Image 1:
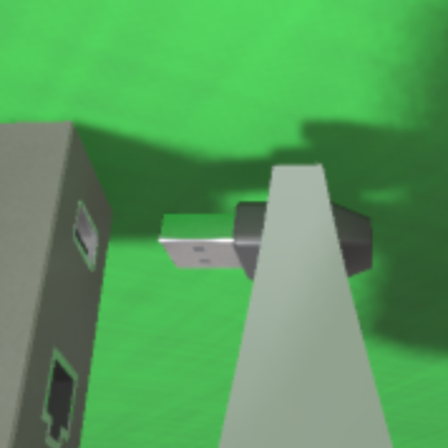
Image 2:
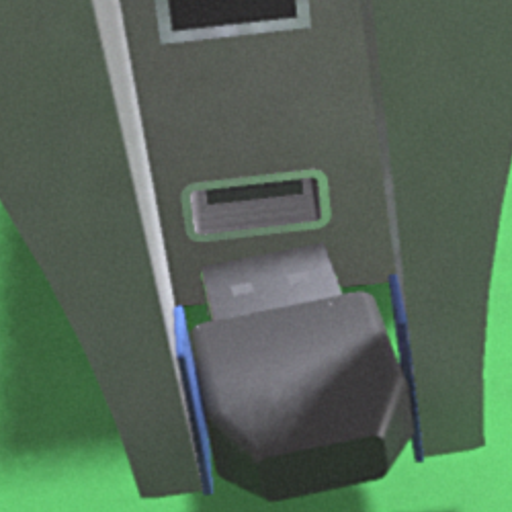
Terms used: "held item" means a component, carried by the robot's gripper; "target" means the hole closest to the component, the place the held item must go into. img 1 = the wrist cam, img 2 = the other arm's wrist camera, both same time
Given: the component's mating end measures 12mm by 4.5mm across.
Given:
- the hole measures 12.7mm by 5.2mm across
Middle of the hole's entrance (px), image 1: x=86, y=236
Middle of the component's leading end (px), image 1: x=169, y=240
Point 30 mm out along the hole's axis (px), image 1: x=271, y=231
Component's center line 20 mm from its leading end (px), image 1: x=292, y=242
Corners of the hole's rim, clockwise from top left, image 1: x=80, y=203, x=97, y=237, x=92, y=267, x=74, y=235
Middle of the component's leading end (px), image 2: x=265, y=273
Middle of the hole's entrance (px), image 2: x=256, y=205
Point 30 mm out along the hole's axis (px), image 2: x=277, y=390
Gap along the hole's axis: 13.5 mm
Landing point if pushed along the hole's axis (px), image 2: x=256, y=196
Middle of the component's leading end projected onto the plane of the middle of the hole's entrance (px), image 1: x=85, y=243

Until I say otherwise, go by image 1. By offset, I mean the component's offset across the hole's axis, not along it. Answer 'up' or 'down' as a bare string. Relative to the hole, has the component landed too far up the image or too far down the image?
down

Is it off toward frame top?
No

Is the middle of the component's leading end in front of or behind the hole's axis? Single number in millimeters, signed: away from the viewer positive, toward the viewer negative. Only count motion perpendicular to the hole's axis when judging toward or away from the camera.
-0.5

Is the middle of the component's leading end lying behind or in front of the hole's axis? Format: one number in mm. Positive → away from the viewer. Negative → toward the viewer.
-0.5

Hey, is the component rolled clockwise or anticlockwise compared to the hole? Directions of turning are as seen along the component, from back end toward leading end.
Anticlockwise

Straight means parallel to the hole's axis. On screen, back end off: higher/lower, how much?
Lower, 2°

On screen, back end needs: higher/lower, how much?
Higher, 2°

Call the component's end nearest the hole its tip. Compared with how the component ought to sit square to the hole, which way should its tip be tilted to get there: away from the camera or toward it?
Toward it

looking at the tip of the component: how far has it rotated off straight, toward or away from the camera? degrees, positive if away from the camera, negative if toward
+7°

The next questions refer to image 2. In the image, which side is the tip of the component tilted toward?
Left

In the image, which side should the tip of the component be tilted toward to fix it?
Right
